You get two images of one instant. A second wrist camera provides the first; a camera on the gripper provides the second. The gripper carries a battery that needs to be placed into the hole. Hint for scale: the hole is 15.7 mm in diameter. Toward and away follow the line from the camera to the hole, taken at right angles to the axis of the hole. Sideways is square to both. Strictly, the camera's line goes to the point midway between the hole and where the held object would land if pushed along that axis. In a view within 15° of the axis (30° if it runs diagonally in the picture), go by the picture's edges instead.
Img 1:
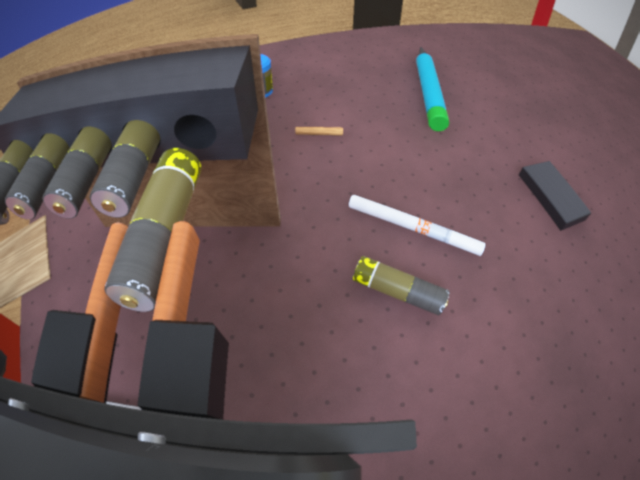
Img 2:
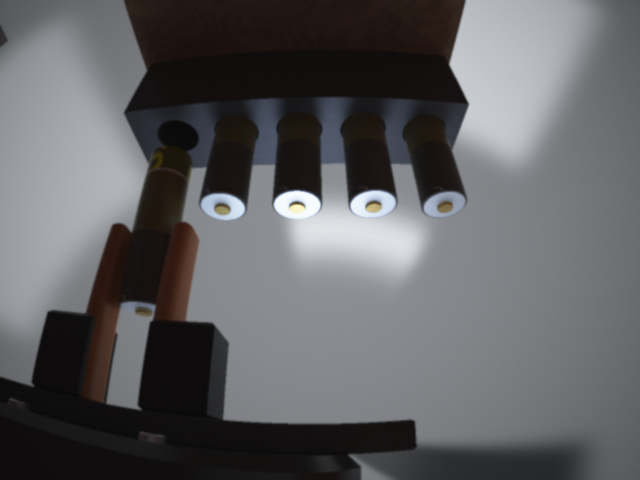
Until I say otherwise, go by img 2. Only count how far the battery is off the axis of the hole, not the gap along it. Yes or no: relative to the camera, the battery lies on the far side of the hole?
No
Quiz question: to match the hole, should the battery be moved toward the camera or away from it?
Away from it
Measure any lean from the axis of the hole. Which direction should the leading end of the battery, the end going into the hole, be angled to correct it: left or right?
right
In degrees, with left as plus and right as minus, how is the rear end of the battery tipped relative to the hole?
-3°
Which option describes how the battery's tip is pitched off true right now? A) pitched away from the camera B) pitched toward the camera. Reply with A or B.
B
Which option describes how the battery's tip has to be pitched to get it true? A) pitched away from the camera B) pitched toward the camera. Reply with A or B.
A
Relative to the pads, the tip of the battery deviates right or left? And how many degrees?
Left, 2 degrees
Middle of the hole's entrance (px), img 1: (195,132)
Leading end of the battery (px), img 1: (181,164)
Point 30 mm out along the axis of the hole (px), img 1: (171,197)
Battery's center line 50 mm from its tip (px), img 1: (129,299)
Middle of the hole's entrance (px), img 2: (178,136)
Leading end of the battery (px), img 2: (172,159)
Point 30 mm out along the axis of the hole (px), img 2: (156,204)
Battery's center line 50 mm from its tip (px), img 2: (144,309)
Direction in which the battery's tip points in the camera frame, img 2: [-0.04, -0.89, 0.46]
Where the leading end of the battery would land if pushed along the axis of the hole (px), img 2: (181,131)
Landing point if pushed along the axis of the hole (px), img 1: (191,137)
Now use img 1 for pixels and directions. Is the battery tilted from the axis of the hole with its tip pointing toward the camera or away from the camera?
Away
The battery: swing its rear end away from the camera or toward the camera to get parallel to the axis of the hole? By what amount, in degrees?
Away, 2 degrees
